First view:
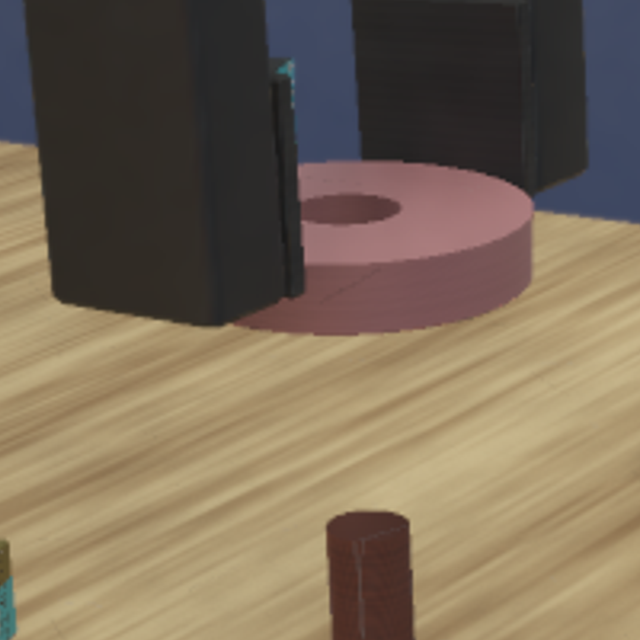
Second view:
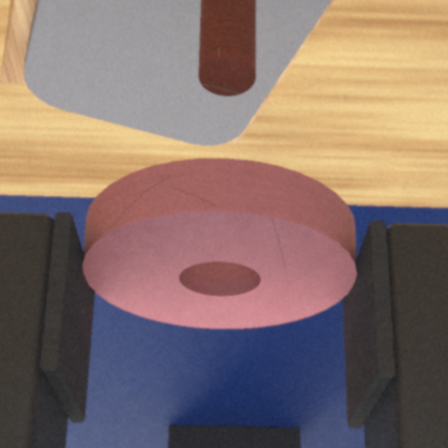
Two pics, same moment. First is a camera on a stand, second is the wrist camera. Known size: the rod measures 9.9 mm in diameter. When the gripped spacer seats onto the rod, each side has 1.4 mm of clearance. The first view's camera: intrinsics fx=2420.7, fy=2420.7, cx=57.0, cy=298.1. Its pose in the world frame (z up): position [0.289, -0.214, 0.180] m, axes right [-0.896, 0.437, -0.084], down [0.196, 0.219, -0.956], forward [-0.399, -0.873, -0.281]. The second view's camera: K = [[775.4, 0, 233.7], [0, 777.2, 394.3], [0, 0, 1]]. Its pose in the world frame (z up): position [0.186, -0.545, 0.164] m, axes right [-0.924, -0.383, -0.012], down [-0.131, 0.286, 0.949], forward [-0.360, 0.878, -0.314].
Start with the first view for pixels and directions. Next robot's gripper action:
It's lined up and straight, so slide it straight on.
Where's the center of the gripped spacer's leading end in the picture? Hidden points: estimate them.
[346, 276]
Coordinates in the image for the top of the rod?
[367, 525]
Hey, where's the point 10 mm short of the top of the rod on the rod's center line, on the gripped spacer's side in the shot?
[363, 446]
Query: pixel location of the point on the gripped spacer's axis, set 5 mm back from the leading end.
[345, 235]
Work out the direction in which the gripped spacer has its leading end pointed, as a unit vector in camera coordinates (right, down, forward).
[0.06, 0.95, 0.31]
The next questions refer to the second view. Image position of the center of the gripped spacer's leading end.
[220, 232]
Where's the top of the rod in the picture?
[227, 76]
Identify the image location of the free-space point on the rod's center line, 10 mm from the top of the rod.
[226, 125]
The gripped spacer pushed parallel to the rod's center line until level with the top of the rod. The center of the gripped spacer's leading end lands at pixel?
[224, 73]
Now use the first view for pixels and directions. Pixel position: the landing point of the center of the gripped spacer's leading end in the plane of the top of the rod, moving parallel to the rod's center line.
[359, 525]
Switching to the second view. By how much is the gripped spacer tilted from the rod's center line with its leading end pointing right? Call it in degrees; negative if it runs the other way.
0.1
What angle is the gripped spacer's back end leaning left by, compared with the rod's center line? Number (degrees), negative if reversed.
0.1
